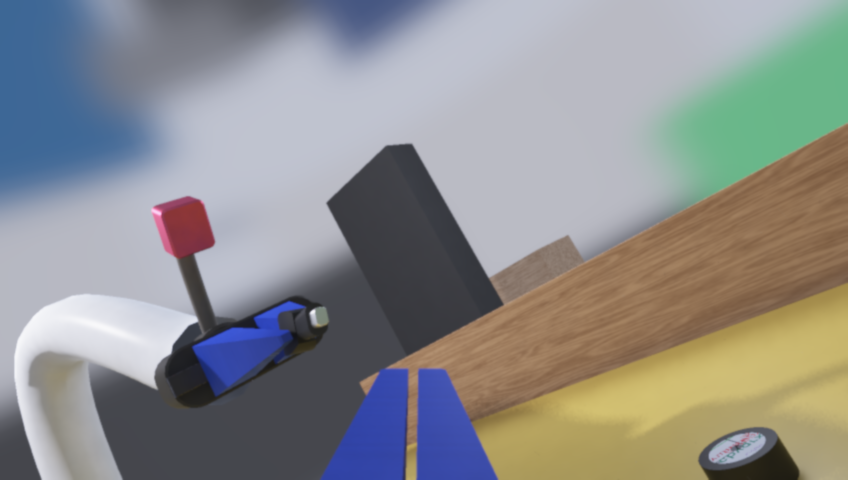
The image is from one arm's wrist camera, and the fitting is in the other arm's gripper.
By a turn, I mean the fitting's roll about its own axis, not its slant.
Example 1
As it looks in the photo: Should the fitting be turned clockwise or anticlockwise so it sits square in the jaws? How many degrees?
Anticlockwise, 15°
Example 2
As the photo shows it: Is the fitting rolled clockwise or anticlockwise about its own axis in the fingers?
Clockwise
